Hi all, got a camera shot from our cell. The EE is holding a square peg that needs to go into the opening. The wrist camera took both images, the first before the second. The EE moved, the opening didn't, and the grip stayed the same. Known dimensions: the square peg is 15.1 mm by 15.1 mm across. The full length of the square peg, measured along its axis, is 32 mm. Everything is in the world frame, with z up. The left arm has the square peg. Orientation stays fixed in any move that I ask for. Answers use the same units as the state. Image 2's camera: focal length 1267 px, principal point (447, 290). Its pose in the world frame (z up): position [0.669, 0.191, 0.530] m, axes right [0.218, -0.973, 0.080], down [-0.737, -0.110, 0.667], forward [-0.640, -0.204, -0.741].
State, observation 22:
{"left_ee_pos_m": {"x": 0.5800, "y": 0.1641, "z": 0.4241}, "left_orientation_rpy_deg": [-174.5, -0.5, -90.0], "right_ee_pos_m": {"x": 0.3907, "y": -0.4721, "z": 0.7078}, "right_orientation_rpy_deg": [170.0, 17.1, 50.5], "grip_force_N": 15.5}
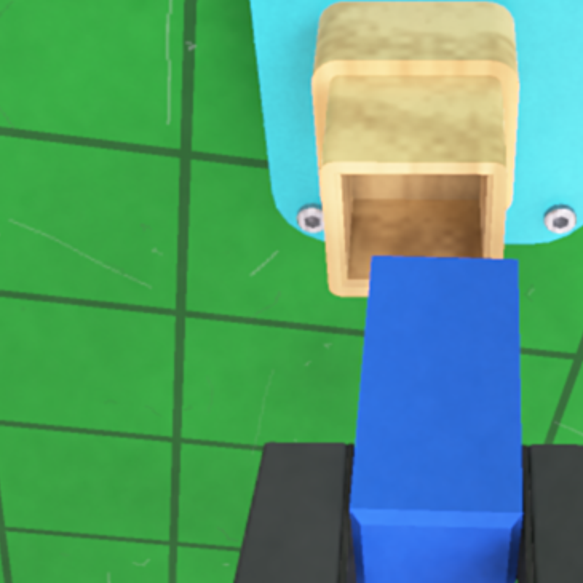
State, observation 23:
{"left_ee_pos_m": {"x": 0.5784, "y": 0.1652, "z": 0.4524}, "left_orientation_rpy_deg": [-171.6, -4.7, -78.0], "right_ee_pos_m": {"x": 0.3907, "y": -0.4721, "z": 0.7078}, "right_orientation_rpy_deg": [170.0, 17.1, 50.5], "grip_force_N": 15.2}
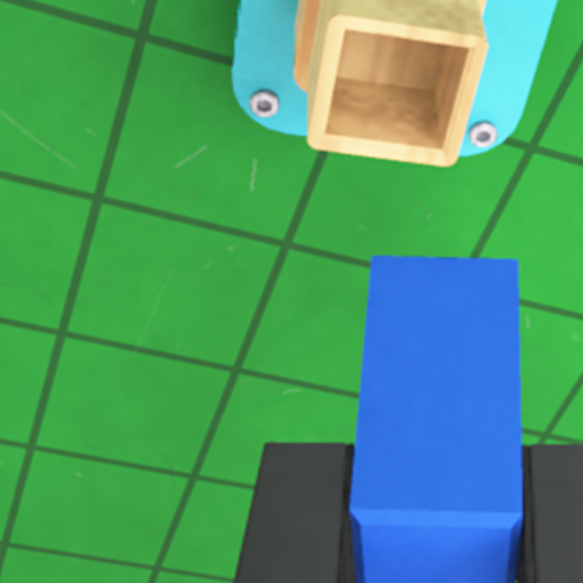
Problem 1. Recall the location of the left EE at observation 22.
{"x": 0.5800, "y": 0.1641, "z": 0.4241}
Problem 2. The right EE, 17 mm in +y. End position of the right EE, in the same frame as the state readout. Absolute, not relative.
{"x": 0.3907, "y": -0.4551, "z": 0.7078}
